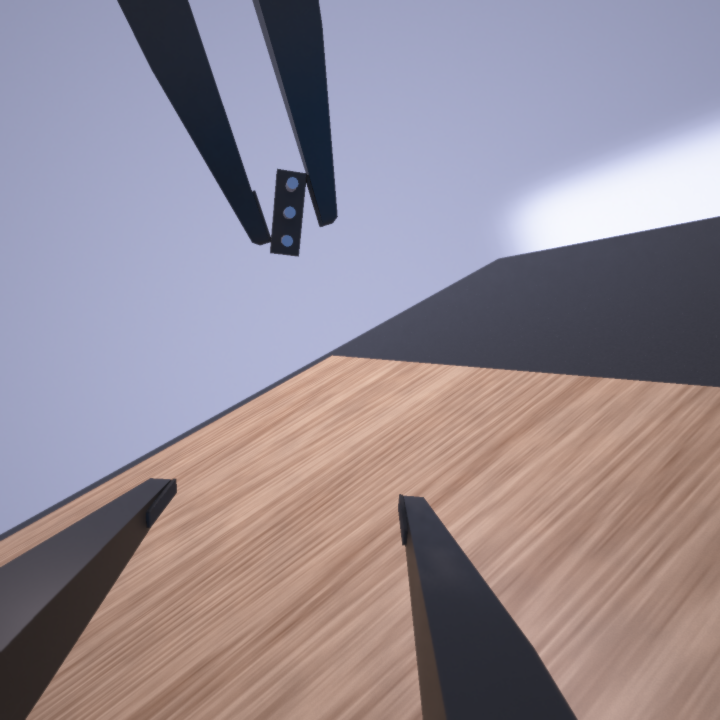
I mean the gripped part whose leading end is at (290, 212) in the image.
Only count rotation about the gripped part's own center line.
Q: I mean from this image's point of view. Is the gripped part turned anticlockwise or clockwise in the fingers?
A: Clockwise
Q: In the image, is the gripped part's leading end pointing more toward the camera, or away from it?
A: Toward
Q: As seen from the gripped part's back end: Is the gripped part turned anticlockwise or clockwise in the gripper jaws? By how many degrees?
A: Anticlockwise, 24 degrees
